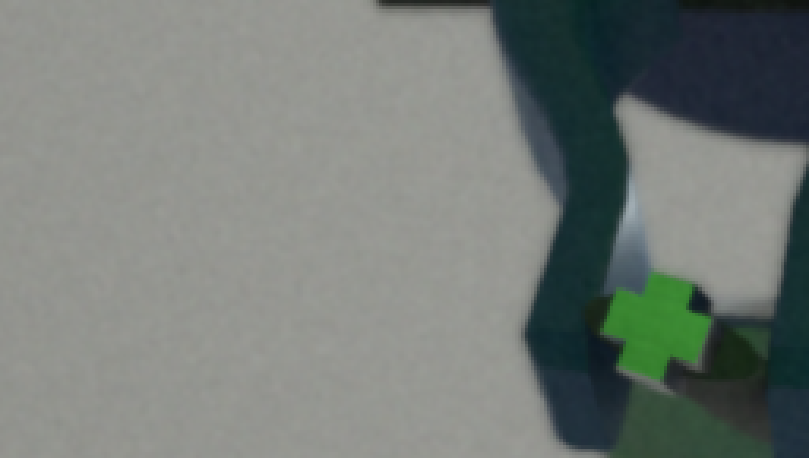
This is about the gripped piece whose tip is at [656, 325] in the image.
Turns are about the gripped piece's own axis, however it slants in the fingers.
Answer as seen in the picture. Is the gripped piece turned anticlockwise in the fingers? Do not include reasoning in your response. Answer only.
No
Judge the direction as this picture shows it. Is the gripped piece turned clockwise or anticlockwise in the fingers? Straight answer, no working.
Clockwise
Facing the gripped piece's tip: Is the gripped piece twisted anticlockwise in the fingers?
No
